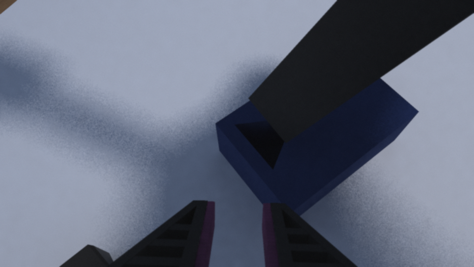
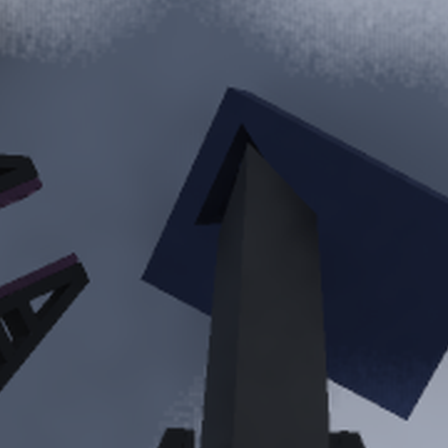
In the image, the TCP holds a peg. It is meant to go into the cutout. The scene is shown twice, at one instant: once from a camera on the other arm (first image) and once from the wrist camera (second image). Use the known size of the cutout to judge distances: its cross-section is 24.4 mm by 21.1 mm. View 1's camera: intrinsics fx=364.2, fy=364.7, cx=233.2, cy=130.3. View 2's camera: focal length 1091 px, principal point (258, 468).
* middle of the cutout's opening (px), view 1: (267, 136)
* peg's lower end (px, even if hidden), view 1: (276, 113)
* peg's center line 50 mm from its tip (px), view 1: (367, 33)
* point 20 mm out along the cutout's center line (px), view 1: (270, 111)
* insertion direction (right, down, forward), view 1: [0.02, 0.45, 0.89]
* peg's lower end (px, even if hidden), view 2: (261, 195)
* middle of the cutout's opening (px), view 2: (245, 189)
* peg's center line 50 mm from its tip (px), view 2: (258, 323)
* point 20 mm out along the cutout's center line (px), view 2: (229, 194)
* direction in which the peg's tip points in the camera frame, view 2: [0.01, -0.63, 0.77]
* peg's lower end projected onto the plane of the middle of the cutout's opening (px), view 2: (268, 193)
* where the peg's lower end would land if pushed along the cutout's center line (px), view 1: (273, 126)

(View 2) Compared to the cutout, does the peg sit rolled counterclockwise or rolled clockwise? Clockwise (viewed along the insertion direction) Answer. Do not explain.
counterclockwise

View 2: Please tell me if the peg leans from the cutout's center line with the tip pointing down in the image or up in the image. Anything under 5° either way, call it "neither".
up

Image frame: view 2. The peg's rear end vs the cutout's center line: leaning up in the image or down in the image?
down

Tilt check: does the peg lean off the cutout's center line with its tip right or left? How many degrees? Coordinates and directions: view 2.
left, 7°

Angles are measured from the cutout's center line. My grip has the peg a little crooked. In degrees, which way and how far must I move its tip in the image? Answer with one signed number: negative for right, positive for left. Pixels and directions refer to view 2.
-7°
